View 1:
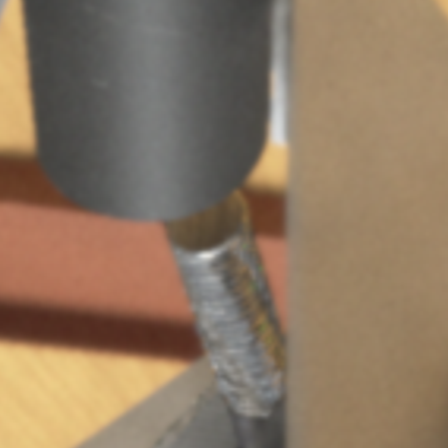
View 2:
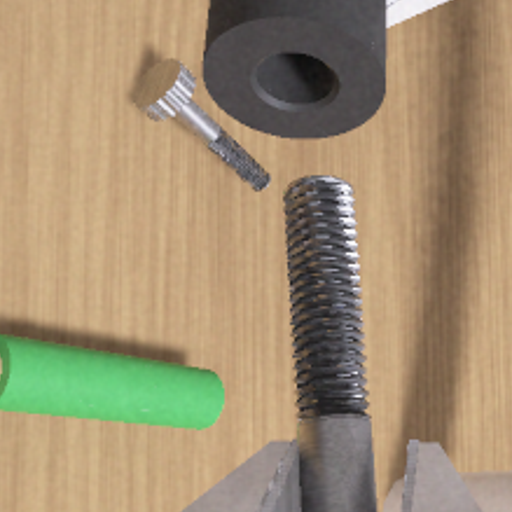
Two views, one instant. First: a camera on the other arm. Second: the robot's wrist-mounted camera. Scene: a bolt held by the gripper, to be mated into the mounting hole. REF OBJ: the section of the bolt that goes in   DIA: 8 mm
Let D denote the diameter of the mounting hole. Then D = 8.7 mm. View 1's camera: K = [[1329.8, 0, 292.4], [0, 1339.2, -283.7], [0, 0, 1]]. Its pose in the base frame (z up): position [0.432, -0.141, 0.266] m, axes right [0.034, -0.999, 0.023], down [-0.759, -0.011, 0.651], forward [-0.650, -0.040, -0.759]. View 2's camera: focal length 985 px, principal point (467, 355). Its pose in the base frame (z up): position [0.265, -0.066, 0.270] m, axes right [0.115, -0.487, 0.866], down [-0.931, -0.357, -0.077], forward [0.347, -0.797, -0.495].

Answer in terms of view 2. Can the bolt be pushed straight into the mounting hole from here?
Not yet. Swing the bolt's back end 6 degrees left and 10 degrees toward the camera, pivoting on its tip. Move the bolt 3.1 mm left and 3.2 mm toward the camera. Then push it straight in.
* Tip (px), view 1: (205, 216)
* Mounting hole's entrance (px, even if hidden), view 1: (153, 122)
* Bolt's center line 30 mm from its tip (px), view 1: (263, 398)
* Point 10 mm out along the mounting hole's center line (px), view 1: (155, 200)
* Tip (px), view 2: (318, 189)
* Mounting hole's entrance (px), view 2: (295, 83)
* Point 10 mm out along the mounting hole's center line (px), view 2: (291, 156)
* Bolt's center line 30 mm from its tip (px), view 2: (336, 456)
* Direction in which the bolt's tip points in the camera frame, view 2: [-0.10, -0.96, 0.25]
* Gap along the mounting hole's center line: 11.8 mm
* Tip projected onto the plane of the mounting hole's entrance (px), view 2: (321, 104)
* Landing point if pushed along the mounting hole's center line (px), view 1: (204, 126)
